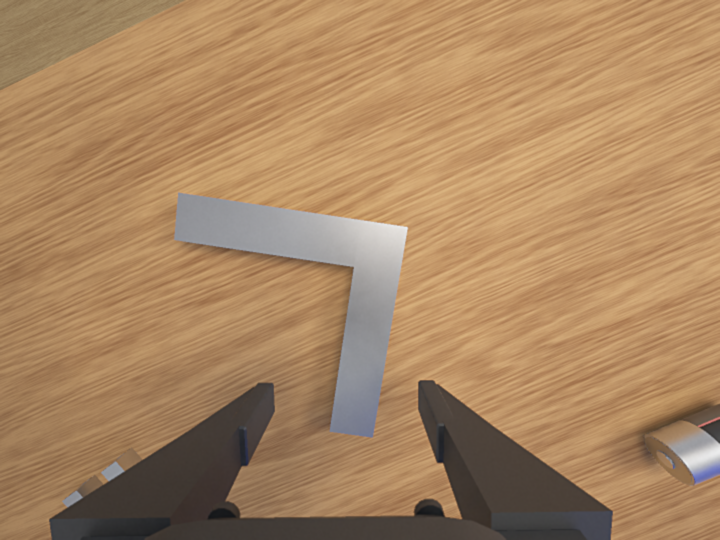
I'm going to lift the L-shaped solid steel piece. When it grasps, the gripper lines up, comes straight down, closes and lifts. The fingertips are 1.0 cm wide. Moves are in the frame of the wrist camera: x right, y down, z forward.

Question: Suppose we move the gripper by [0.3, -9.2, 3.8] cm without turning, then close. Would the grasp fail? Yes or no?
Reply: Yes
